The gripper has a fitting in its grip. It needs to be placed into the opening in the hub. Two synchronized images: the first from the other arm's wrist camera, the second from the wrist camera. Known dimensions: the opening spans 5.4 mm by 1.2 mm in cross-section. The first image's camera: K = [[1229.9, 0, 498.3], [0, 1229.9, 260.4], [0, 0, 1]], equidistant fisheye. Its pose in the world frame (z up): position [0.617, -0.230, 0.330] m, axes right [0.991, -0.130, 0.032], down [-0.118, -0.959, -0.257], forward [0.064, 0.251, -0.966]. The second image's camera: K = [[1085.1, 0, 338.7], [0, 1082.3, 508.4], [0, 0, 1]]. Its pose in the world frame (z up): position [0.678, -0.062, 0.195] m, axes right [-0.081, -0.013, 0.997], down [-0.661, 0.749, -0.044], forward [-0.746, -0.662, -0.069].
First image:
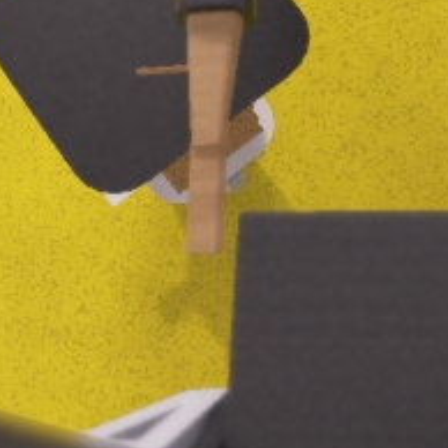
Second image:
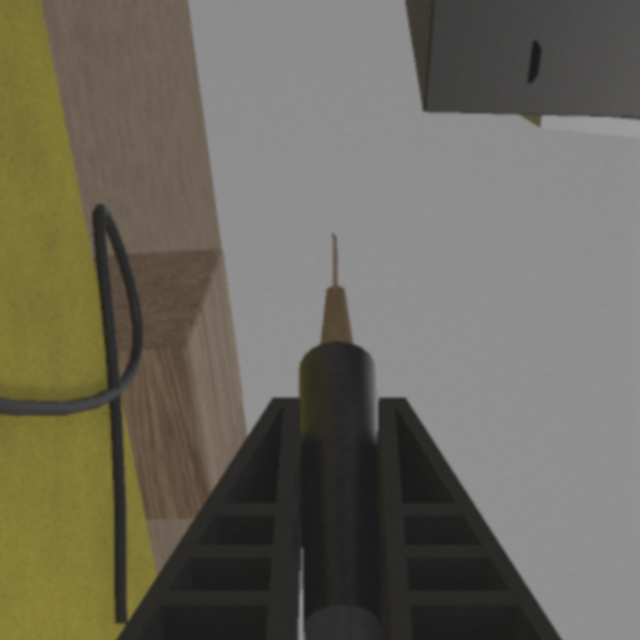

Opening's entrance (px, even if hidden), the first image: [348, 252]
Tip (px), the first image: [203, 253]
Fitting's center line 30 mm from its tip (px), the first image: [214, 28]
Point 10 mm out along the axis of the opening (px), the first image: [353, 155]
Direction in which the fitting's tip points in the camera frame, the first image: [0.02, 0.97, -0.22]
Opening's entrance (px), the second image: [534, 62]
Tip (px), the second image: [334, 247]
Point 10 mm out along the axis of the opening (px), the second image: [546, 89]
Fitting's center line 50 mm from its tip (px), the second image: [339, 486]
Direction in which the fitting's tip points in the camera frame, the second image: [-0.01, -0.67, 0.74]
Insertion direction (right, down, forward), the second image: [0.00, -0.64, 0.77]
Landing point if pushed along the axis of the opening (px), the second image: [334, 228]
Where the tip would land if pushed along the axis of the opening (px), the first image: [200, 301]

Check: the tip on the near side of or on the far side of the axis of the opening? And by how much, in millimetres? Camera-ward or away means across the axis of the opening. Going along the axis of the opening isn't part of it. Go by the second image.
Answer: Far side, 16.8 mm

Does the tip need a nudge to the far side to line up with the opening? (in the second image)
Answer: No

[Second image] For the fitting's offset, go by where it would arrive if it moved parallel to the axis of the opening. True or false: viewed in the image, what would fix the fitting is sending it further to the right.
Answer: True

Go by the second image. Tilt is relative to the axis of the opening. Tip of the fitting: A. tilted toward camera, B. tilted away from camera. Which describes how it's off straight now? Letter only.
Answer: A

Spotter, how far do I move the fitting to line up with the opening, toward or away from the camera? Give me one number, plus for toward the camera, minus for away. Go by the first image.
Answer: +30.3 mm

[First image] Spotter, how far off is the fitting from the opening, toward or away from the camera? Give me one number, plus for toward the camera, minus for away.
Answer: -30.3 mm

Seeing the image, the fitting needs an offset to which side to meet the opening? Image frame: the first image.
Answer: The right

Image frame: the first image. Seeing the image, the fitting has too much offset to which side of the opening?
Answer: The left
